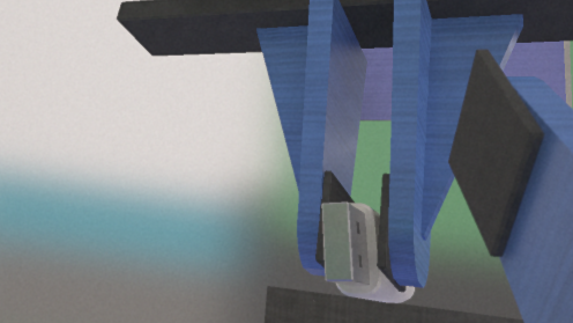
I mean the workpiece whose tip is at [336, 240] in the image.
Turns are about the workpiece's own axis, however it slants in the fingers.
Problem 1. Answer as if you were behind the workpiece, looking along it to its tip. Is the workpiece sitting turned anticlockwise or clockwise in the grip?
Clockwise

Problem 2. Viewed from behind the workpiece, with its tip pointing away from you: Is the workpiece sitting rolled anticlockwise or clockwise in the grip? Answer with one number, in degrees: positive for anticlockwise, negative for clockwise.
-6.3
